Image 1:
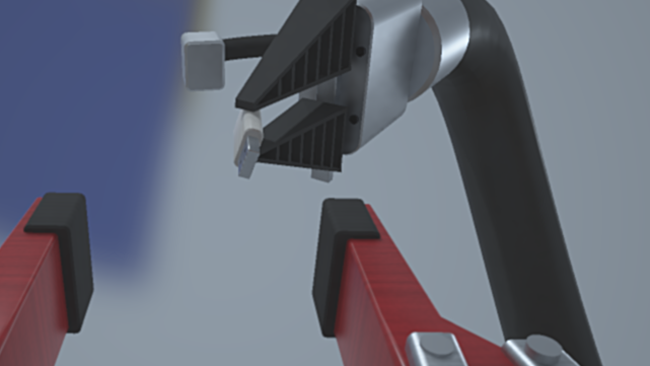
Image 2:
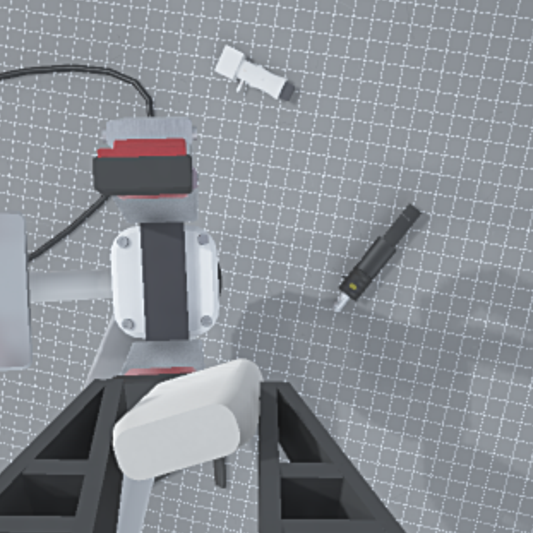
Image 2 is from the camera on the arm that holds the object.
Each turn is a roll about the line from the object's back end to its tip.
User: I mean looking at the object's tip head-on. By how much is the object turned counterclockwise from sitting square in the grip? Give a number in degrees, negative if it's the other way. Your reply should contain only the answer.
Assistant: -18.4

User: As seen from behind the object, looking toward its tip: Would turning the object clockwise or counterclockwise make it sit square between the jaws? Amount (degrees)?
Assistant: 18.4° clockwise

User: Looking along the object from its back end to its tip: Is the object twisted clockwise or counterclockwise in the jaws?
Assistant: Counterclockwise

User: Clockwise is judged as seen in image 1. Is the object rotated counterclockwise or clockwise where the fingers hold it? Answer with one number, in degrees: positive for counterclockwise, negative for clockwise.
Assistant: -18.4
